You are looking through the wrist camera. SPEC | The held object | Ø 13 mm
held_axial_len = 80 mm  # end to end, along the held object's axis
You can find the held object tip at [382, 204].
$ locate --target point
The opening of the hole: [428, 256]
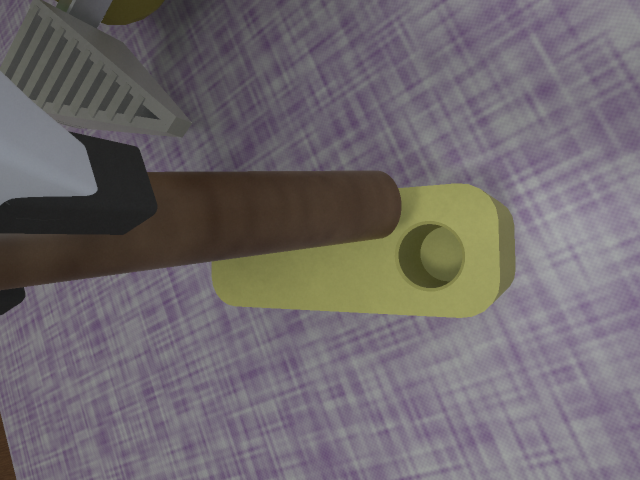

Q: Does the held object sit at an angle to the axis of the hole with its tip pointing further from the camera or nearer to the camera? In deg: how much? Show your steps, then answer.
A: If it were straight, the held object would be seen about 20° from end-on
It's seen about 44° from end-on
Its back end leans 44 - 20 = 24° further from the camera, so its tip points nearer to the camera
=> nearer, 24°
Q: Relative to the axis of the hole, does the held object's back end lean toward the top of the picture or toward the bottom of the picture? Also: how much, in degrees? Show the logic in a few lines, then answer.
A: Tip at [382, 204]
30 mm back along its center line: [244, 214]
If it were straight, that would be at [306, 188]
The difference has a component of 26.2 px toward the bottom of the picture
At about 6.97 px/mm, that's 26.2 / 6.97 = 3.8 mm
Its back end leans asin(3.8 / 30) = 7° that way, so its tip points toward the top of the picture
=> down, 7°
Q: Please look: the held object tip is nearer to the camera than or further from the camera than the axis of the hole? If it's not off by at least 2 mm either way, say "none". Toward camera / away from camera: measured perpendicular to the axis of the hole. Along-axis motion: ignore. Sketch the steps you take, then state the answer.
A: Tip at [382, 204], hole at [428, 256]
Gap along the axis ≈ 9.7 mm
Pushed straight in, it lands at [398, 207]
Its miss has a component of 33.4 px further from the camera
Scale that way ≈ 4.69 px/mm
Offset = 33.4 / 4.69 = 7.1 mm
=> further
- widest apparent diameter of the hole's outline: 65 px
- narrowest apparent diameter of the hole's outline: 63 px
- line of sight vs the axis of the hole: 14°
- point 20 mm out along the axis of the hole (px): [398, 260]
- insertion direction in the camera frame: [0.47, 0.00, 0.88]
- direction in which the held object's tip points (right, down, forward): [0.79, -0.10, 0.61]
